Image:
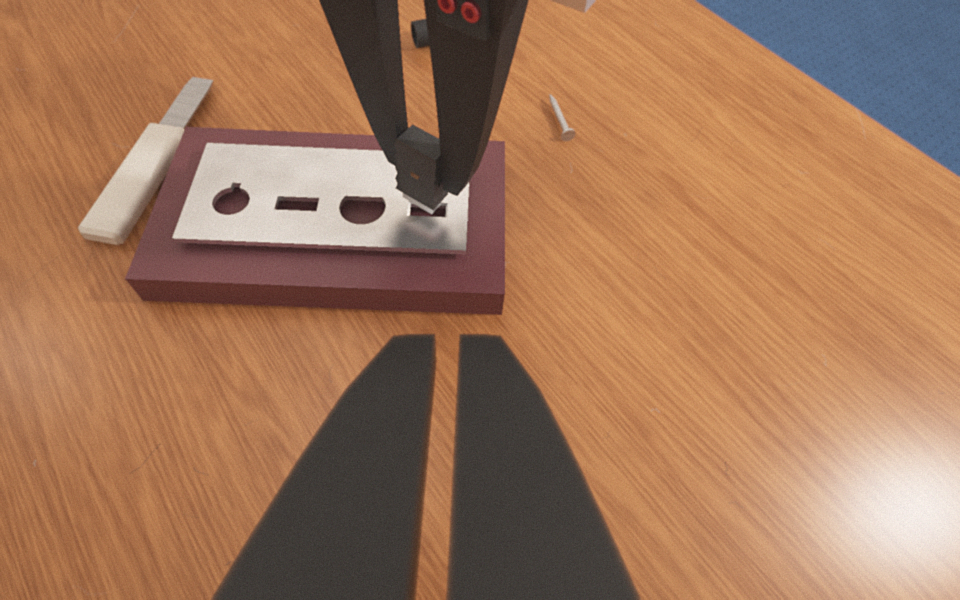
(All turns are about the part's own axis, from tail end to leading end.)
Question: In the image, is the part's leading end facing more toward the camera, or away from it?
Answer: Away
